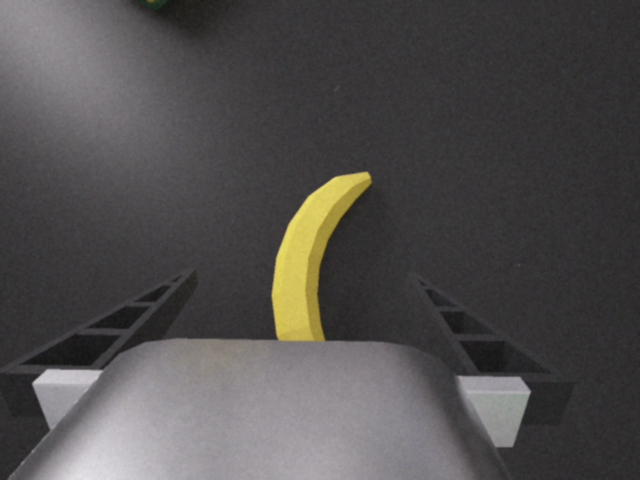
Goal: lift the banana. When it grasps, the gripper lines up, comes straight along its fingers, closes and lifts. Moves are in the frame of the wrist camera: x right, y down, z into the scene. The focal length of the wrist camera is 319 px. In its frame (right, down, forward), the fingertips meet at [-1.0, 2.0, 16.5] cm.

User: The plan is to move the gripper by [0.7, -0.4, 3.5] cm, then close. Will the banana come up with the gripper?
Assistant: Yes.
